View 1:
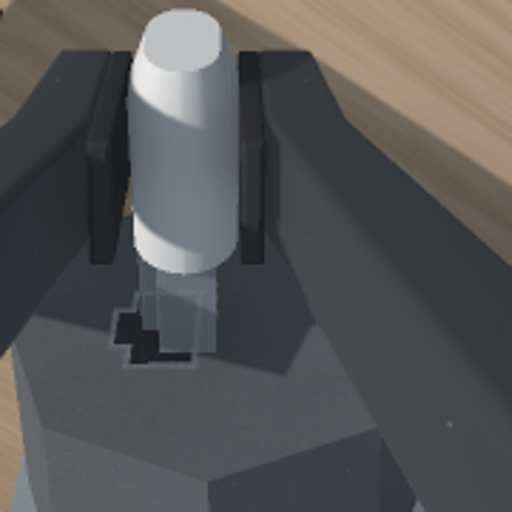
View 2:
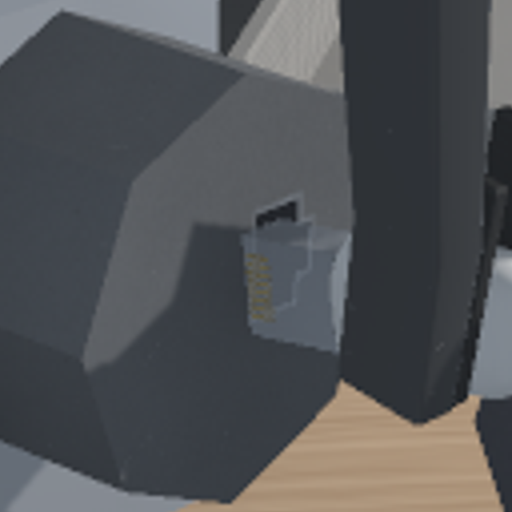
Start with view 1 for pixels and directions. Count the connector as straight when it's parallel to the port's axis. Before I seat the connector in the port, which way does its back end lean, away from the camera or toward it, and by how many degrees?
Toward the camera, by 9 degrees.
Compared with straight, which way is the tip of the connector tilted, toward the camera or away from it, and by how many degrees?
Away from the camera, 9°
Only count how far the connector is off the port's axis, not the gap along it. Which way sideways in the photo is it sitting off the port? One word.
right
